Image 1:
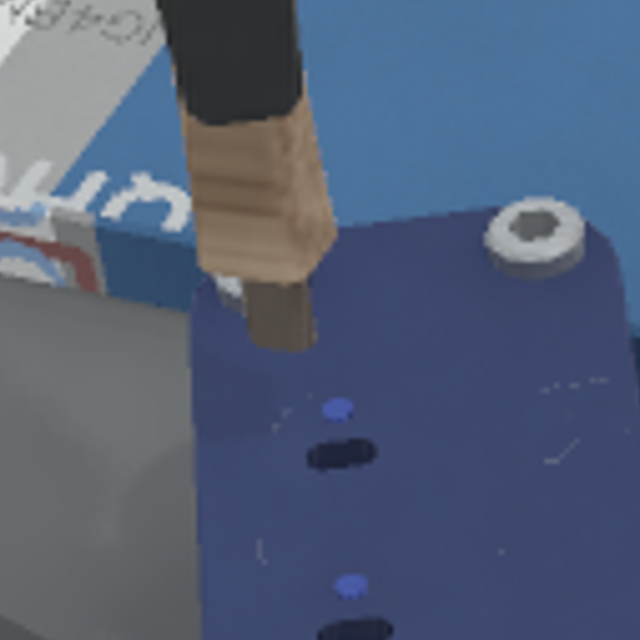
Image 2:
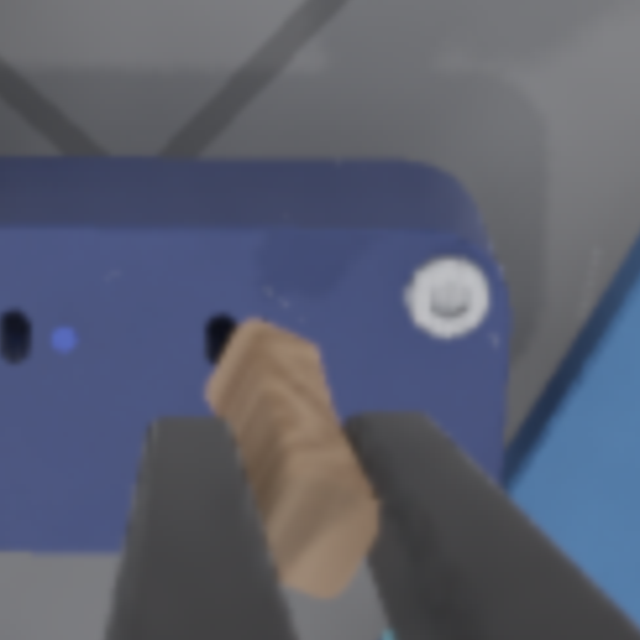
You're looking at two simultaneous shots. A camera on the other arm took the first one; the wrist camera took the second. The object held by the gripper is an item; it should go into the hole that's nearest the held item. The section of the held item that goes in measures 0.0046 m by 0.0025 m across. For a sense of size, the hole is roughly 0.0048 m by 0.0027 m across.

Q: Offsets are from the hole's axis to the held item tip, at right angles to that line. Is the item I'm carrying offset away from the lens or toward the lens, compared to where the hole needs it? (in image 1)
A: It's offset away from the lens.
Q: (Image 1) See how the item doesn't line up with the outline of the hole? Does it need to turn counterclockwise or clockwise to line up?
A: counterclockwise
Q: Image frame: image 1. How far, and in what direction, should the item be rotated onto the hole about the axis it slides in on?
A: 25 degrees counterclockwise
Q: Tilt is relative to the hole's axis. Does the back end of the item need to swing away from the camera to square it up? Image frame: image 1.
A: No
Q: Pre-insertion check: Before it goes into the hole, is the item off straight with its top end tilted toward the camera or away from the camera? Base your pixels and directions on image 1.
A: Its top end is tilted 6° away from the camera.
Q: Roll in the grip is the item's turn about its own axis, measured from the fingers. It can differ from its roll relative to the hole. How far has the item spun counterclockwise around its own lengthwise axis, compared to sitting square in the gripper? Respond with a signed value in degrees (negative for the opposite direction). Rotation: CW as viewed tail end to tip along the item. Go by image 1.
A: -25
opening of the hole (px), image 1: (341, 454)
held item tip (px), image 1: (283, 339)
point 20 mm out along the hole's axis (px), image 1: (300, 217)
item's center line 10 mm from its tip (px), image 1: (261, 209)
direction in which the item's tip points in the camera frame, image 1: [0.12, 0.74, 0.66]
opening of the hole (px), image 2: (221, 340)
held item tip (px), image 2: (252, 344)
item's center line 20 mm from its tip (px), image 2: (283, 435)
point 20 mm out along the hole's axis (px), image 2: (220, 427)
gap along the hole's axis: 8.3 mm
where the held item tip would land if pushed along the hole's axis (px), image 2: (251, 311)
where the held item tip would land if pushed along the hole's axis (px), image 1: (300, 434)
